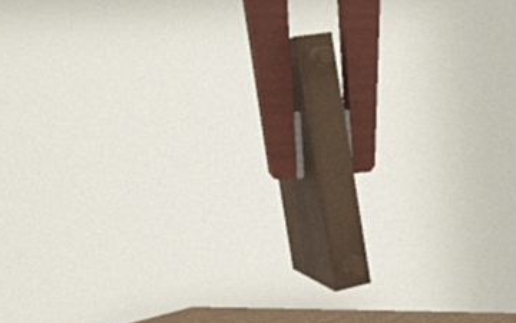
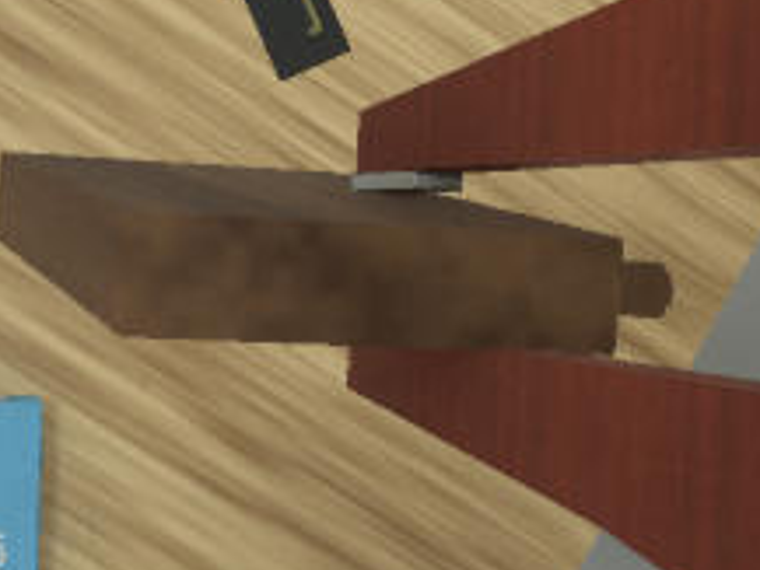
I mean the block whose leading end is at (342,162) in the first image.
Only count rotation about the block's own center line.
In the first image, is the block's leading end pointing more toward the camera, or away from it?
toward

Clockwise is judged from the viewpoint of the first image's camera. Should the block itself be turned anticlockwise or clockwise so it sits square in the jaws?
clockwise

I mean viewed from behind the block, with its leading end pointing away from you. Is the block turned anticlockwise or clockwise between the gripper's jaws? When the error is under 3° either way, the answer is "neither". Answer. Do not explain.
clockwise

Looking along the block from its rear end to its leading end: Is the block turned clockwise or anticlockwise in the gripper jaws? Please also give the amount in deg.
6.0° clockwise
